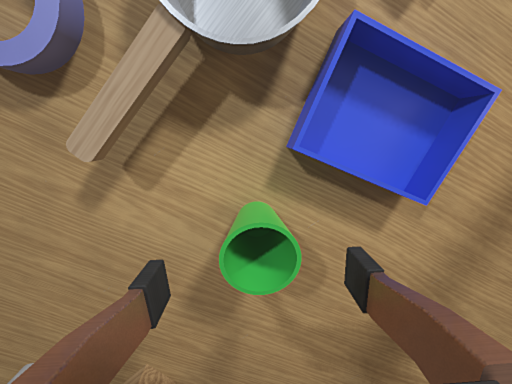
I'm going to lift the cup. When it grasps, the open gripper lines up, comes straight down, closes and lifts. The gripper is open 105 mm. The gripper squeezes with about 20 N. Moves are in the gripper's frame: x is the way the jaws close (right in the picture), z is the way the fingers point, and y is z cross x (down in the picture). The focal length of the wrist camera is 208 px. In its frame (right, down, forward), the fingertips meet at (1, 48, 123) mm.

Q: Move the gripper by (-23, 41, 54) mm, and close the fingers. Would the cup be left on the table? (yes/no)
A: yes

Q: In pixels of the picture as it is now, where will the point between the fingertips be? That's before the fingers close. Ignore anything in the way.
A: (231, 274)

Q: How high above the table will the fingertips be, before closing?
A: 52 mm

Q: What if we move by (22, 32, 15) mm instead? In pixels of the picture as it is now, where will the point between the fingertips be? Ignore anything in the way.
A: (290, 295)

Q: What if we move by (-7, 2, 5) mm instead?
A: (245, 270)

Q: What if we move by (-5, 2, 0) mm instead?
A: (248, 275)

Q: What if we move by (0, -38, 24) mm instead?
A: (252, 199)

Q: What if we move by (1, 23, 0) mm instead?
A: (261, 303)

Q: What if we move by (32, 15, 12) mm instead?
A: (305, 276)

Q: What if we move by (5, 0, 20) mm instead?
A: (263, 253)

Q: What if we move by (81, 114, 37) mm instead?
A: (349, 346)
